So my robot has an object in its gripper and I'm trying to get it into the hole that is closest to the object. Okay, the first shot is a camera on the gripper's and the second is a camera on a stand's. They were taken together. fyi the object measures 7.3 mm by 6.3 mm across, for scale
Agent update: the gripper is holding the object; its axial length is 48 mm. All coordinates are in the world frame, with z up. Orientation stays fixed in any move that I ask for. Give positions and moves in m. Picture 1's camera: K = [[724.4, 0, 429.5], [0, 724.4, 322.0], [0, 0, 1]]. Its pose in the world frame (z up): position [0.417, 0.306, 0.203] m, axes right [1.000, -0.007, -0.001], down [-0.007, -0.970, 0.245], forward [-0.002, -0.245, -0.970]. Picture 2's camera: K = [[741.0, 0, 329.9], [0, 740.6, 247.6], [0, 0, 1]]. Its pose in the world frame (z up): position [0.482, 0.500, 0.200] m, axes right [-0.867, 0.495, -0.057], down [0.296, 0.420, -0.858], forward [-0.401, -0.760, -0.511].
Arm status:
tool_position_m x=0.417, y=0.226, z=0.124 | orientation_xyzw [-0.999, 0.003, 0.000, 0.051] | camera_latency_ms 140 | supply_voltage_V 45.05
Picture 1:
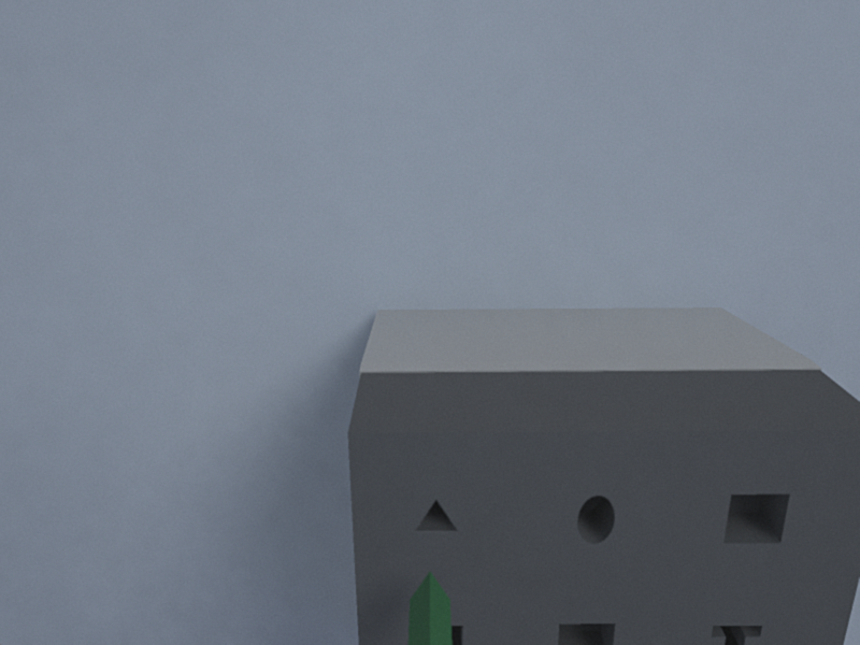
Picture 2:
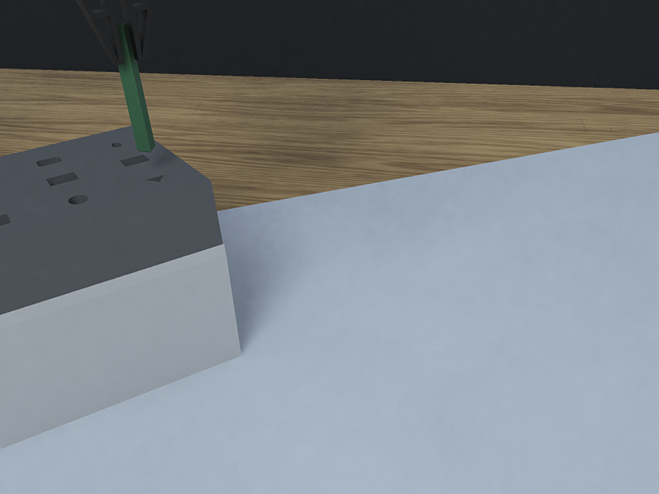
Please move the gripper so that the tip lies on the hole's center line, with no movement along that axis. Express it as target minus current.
x=0.001, y=0.008, z=0.001
